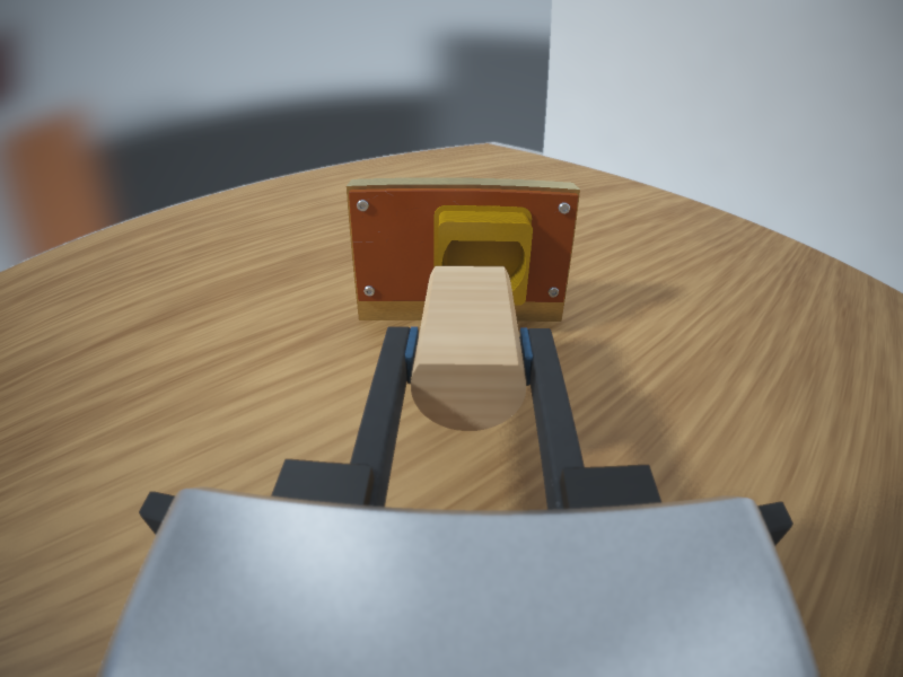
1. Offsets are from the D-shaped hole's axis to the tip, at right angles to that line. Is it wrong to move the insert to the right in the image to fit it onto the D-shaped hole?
No
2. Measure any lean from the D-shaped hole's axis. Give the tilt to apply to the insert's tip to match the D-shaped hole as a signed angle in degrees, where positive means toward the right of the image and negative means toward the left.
-2.9°
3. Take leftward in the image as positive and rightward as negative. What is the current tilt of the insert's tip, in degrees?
-2.9°
